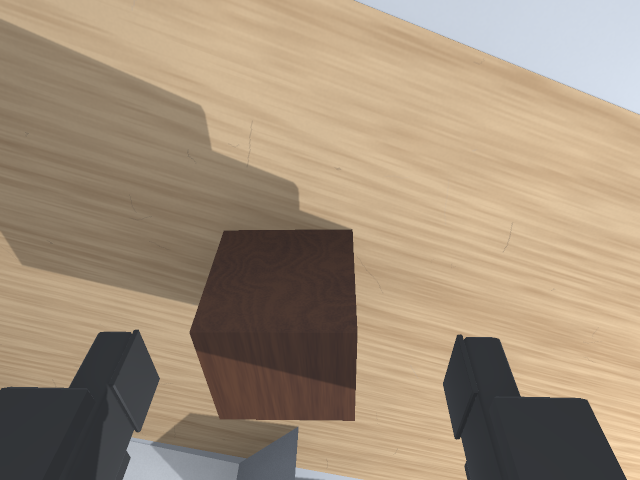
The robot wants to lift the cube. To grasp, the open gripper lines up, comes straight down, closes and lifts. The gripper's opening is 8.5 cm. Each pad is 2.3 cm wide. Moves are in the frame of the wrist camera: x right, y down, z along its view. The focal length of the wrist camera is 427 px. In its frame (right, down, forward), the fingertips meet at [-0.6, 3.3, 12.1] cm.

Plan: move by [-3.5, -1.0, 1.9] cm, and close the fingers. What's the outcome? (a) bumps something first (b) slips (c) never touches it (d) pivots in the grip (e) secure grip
a

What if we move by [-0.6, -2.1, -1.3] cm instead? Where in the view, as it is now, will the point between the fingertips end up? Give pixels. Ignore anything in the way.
[273, 287]

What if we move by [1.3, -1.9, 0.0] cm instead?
[345, 291]
